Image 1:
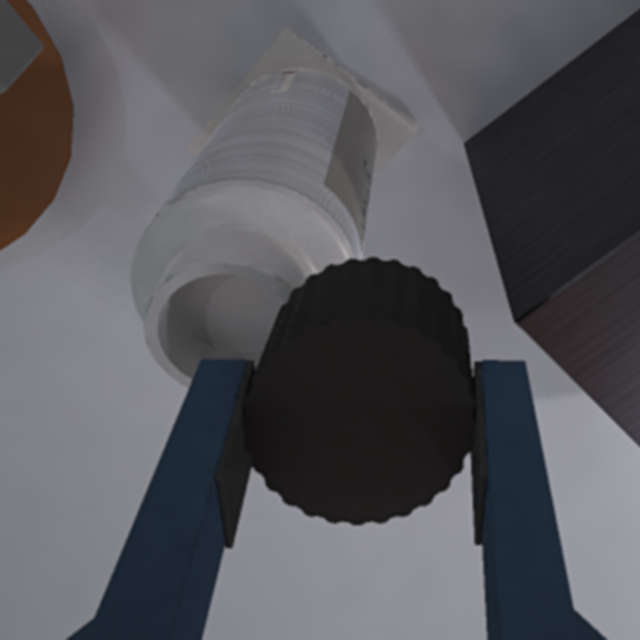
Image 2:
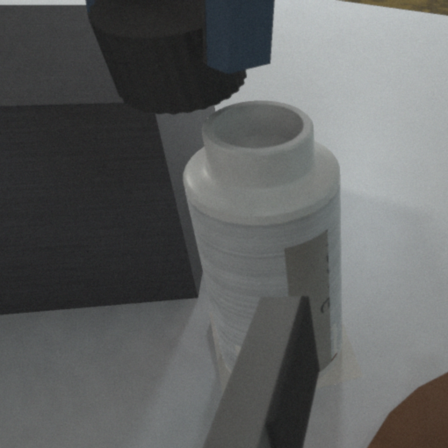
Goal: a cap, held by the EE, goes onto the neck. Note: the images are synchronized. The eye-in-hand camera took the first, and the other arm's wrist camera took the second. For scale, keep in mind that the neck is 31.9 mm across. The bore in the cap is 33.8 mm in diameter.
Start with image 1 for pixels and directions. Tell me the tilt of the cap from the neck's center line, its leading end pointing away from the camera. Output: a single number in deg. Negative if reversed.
6

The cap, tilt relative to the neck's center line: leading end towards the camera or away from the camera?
away

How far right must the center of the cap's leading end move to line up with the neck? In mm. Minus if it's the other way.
-27.1

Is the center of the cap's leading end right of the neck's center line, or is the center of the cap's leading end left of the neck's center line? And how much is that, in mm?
right, 27.1 mm

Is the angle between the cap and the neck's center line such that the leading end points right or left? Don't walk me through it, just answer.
right

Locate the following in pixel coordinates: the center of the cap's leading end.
[370, 349]

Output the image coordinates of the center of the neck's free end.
[227, 332]

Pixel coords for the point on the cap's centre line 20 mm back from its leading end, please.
[361, 414]

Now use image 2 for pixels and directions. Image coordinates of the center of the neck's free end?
[258, 124]

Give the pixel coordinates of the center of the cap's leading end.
[183, 79]

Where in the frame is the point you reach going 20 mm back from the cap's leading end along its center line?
[164, 14]

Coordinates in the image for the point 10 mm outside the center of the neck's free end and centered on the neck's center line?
[254, 93]

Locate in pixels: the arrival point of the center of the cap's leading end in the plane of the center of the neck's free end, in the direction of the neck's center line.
[187, 97]

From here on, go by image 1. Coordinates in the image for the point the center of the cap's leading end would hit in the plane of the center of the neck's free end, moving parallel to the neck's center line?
[372, 329]
